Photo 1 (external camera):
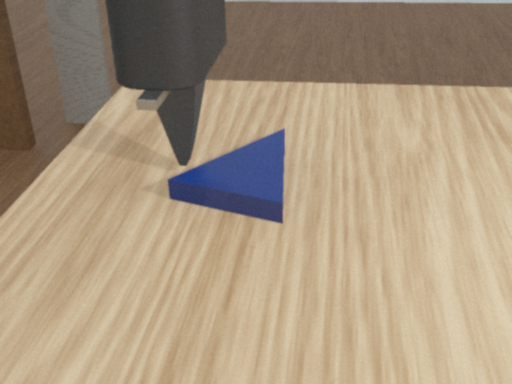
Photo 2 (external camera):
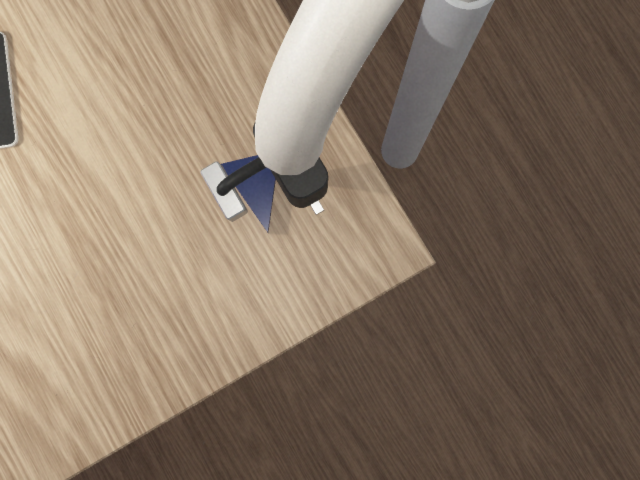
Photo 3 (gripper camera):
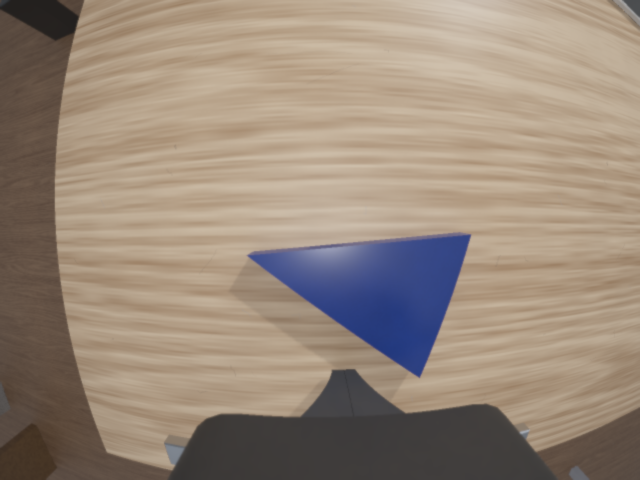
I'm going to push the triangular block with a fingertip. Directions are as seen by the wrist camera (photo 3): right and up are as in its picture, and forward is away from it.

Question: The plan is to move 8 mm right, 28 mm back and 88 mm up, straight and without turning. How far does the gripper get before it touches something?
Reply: About 21 mm

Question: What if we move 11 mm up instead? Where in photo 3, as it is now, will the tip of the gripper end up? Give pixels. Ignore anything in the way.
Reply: [343, 353]

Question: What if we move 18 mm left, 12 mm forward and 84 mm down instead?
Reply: [311, 475]
